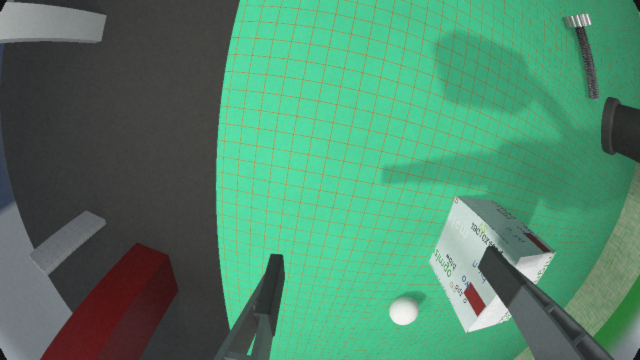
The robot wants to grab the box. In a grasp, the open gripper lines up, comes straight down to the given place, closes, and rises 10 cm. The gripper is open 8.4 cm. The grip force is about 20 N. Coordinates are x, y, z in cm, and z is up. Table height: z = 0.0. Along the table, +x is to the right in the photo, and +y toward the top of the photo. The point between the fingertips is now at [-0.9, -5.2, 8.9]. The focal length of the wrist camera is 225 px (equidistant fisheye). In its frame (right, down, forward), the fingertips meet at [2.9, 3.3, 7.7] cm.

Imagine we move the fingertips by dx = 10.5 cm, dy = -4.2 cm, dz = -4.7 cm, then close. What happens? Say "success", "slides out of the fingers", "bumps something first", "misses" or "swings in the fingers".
success
